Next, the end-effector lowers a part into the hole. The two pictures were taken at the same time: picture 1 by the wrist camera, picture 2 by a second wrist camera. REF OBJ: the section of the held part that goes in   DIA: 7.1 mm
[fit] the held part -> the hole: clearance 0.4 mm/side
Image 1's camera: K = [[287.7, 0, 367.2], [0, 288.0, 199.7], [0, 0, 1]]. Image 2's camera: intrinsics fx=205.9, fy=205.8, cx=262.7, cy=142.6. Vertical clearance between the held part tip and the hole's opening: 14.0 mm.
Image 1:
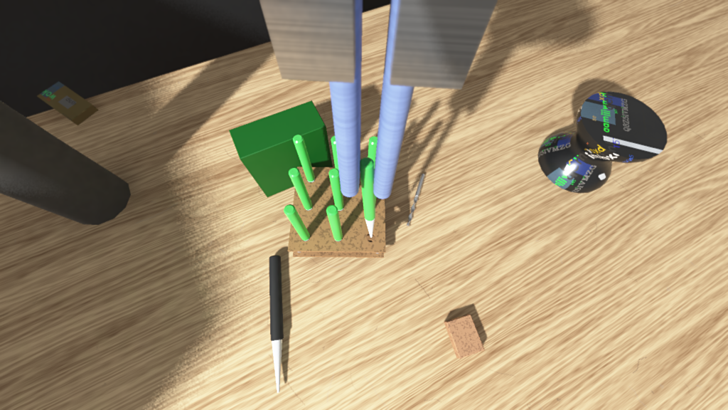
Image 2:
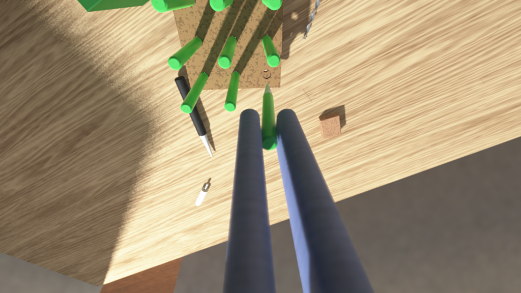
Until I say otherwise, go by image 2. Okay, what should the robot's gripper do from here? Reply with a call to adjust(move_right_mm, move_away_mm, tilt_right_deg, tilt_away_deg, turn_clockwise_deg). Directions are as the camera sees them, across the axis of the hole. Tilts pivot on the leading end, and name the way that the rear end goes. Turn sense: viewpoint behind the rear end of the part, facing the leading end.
adjust(0.8, -3.3, 3, 6, 0)
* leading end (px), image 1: (371, 236)
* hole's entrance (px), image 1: (370, 237)
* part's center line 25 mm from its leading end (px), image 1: (370, 223)
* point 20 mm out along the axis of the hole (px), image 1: (371, 230)
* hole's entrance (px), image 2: (266, 74)
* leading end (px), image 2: (267, 83)
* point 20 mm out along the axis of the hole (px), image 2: (268, 82)
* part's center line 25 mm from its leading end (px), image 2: (267, 92)
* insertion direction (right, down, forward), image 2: [-0.05, -0.59, 0.81]
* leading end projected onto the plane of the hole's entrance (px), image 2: (266, 78)
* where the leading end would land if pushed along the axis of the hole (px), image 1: (370, 241)

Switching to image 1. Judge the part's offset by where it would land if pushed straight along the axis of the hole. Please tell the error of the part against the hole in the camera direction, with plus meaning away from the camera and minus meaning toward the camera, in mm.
-3.4 mm

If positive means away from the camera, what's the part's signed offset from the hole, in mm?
-3.4 mm
